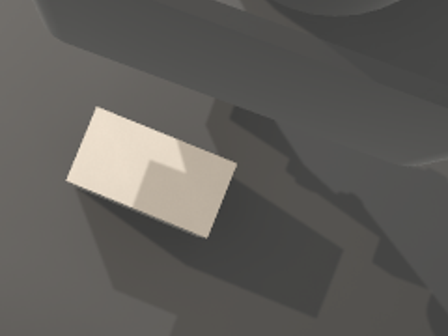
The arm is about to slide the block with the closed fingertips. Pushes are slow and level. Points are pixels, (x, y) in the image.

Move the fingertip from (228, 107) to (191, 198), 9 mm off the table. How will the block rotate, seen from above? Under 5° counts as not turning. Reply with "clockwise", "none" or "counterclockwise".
clockwise
